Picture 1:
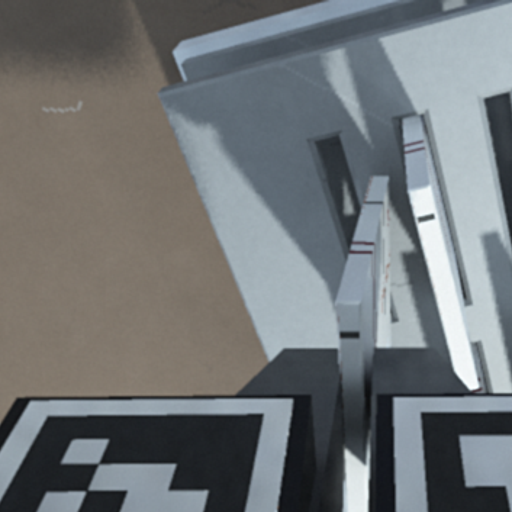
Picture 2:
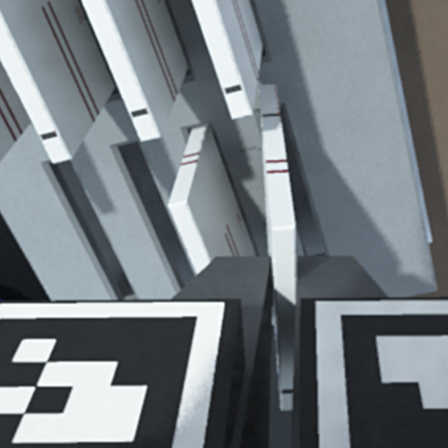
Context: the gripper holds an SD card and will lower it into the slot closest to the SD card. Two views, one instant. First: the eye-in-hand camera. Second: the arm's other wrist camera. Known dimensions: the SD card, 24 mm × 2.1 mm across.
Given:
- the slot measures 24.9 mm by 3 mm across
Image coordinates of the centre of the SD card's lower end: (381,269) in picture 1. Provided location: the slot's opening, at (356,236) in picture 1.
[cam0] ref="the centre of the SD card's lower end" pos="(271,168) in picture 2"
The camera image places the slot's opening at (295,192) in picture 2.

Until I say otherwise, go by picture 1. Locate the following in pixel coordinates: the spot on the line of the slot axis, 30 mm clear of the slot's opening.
(348,381)
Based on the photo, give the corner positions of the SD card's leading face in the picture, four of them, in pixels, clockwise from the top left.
(371,175), (389,175), (391,353), (375,352)
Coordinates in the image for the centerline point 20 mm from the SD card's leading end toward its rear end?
(366,352)
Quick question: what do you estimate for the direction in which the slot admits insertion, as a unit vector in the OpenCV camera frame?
[-0.02, -0.55, 0.83]
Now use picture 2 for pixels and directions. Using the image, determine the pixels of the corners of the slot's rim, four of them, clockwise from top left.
(258,113), (280,107), (327,262), (307,267)
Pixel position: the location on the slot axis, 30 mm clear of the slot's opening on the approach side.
(292,331)
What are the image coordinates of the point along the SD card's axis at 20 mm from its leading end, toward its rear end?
(280,256)
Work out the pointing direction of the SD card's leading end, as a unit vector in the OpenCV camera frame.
[-0.10, -0.59, 0.80]
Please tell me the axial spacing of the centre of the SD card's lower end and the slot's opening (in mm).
0.8 mm
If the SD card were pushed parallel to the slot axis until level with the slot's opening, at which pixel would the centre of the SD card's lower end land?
(271,166)
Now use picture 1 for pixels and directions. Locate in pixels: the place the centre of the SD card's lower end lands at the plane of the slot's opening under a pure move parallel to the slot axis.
(381,266)
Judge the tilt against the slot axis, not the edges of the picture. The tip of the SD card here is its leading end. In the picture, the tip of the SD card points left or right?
right
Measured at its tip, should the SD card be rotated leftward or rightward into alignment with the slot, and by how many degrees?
Leftward, 5°
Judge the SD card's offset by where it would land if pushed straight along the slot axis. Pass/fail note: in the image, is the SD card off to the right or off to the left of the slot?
Off to the right
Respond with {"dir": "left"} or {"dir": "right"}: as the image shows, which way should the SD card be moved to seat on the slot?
{"dir": "left"}
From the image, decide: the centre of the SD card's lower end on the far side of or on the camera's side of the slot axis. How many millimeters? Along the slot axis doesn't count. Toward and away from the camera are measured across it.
Far side, 4.0 mm
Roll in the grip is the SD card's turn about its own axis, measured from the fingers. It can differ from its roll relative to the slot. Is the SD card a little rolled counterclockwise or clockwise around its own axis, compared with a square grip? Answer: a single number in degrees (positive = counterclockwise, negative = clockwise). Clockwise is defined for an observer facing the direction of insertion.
0
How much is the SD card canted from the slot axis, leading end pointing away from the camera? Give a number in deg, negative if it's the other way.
3
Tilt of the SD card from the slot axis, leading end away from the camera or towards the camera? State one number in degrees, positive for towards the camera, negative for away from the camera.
-3
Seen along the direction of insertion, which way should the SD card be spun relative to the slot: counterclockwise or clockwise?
It should be spun counterclockwise.
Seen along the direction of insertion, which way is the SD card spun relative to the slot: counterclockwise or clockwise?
It's spun clockwise.
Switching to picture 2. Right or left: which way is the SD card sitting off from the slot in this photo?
left
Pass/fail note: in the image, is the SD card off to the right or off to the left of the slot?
Off to the left
